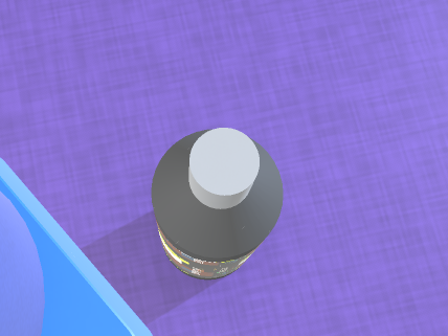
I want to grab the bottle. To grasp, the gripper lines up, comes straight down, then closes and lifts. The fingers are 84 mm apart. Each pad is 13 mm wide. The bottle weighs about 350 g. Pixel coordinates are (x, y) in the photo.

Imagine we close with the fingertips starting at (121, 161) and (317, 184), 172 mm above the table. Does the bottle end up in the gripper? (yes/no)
yes
